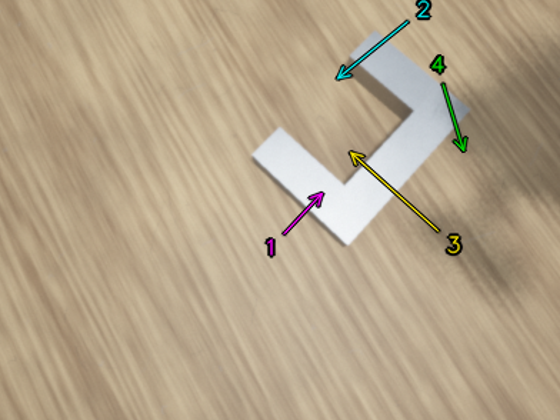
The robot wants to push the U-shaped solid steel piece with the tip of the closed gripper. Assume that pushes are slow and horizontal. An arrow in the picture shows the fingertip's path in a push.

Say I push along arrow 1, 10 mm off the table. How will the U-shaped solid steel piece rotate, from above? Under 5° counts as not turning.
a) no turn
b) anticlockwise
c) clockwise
a
